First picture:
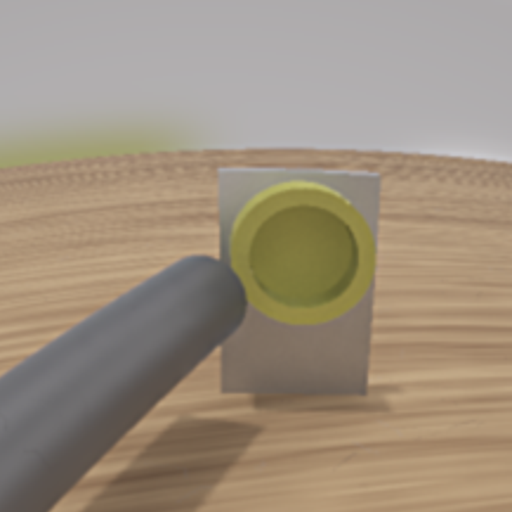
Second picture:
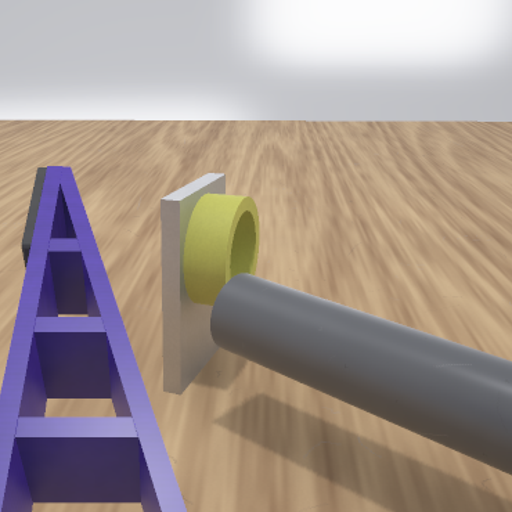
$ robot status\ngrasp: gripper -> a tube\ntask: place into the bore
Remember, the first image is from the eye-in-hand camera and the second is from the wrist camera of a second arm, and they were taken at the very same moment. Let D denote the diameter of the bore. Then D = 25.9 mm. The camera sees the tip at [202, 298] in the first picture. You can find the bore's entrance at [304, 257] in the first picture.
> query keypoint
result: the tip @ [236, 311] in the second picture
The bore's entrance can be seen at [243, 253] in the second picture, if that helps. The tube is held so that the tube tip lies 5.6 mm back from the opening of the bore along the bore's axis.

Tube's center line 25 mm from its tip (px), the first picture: [157, 332]
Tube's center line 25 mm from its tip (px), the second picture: [314, 341]
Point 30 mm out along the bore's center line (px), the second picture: [344, 264]
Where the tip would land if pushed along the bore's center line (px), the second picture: [217, 308]
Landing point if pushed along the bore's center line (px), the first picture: [202, 292]
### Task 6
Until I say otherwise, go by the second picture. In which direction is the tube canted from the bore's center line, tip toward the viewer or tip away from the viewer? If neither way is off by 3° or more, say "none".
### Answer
Away
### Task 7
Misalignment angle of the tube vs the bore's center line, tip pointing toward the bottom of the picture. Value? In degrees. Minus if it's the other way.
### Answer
-9
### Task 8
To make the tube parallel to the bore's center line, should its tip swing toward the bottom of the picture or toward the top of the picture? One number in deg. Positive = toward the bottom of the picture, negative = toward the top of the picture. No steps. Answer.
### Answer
9
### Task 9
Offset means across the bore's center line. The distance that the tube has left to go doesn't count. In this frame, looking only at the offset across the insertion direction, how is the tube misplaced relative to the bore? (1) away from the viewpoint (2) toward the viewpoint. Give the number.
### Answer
2
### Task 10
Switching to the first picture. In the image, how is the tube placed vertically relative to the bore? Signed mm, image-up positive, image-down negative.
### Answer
-9.3 mm
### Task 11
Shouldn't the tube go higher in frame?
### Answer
Yes
